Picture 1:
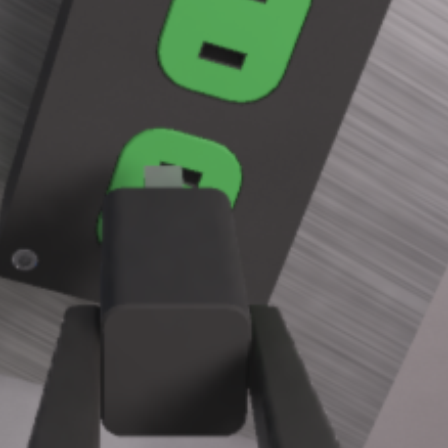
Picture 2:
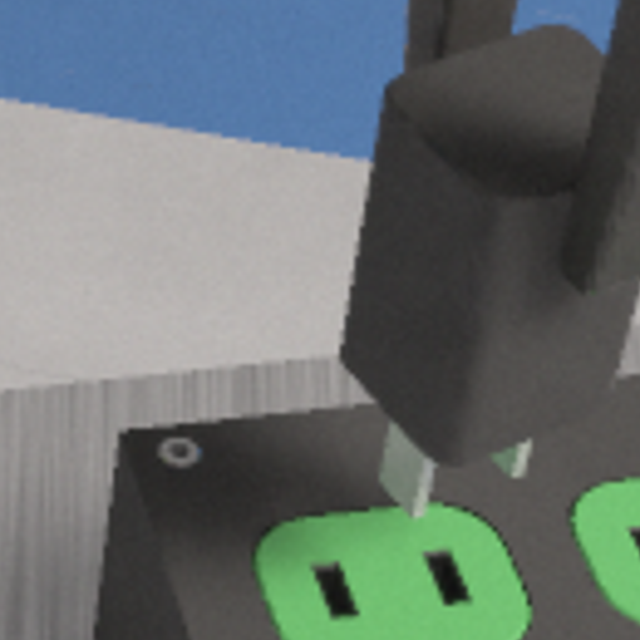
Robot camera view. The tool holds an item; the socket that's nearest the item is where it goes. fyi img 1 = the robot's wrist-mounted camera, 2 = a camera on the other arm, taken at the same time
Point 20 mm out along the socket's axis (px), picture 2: (424, 450)

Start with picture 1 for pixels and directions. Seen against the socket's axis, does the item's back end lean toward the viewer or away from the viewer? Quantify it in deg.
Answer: Away, 2°

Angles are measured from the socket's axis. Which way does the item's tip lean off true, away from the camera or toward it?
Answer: Toward
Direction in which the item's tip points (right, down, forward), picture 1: [0.00, -0.43, 0.90]
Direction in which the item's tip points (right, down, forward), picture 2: [-0.03, 0.62, 0.78]
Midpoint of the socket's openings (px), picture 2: (391, 583)

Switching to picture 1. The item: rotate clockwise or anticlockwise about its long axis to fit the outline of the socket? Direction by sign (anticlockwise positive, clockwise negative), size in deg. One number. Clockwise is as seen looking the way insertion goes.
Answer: -17

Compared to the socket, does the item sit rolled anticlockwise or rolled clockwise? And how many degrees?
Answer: Anticlockwise, 17°
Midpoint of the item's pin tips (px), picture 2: (450, 480)
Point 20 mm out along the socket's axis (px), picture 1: (172, 258)
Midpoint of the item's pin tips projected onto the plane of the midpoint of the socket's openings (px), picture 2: (431, 554)
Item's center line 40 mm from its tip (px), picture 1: (172, 336)

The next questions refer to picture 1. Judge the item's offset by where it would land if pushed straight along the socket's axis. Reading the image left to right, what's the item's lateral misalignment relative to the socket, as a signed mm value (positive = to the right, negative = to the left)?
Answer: -1 mm

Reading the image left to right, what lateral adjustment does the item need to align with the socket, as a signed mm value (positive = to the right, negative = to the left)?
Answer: +1 mm

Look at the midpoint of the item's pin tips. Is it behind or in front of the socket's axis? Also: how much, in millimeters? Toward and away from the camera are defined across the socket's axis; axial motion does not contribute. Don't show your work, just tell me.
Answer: In front, 7 mm
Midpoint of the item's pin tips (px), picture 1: (161, 201)
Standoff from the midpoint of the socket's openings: 11 mm
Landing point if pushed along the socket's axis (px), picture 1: (159, 172)
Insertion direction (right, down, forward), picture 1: [0.01, -0.39, 0.92]

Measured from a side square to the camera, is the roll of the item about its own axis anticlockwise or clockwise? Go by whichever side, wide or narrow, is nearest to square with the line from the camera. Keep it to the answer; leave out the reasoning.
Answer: Clockwise
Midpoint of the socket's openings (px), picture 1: (168, 204)
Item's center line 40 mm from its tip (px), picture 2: (516, 186)
